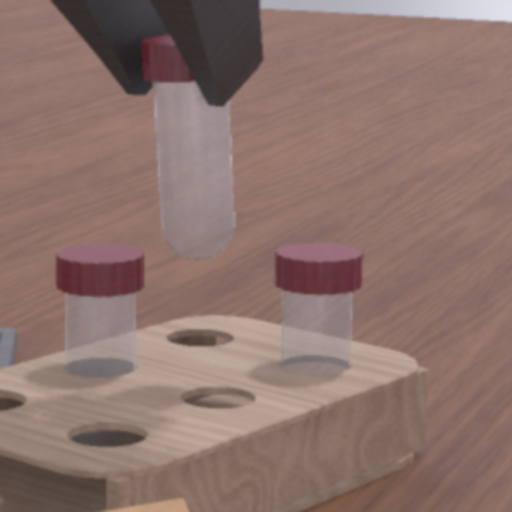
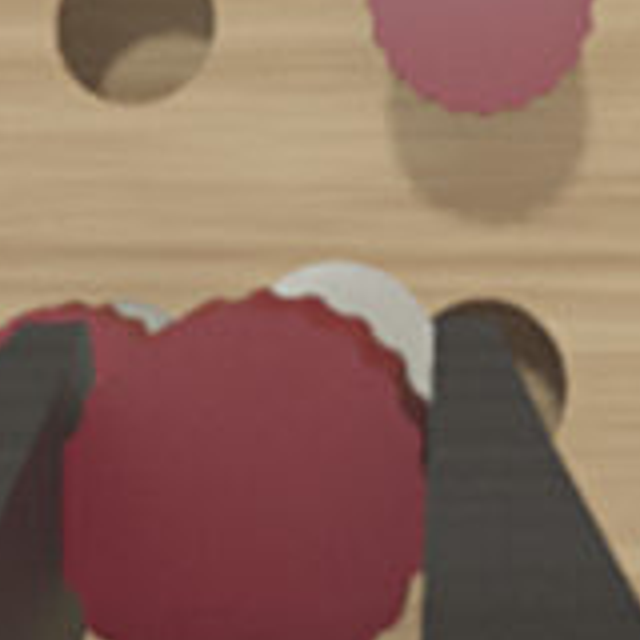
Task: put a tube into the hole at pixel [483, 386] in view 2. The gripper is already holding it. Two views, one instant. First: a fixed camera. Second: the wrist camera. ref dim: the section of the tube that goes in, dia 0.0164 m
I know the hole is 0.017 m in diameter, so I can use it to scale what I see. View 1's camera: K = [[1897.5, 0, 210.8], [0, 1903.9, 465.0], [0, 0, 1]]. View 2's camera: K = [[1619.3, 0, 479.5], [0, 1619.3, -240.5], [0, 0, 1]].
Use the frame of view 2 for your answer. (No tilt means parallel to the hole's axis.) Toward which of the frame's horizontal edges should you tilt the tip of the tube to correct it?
Toward the bottom edge

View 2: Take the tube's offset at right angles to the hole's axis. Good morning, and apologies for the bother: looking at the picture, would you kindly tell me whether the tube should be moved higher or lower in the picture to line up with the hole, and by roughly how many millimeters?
Lower, by 6.4 mm

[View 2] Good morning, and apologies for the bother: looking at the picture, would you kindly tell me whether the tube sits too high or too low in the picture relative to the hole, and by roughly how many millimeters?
Too high, by 6.4 mm

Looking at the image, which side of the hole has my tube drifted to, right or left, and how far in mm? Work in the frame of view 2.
Left, 11.3 mm

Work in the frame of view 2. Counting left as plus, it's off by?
11.3 mm

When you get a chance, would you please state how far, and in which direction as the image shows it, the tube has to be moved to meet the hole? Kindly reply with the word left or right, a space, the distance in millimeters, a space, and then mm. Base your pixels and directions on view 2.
right 11.3 mm

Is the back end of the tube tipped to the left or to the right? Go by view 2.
left

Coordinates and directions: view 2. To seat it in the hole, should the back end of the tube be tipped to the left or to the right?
right
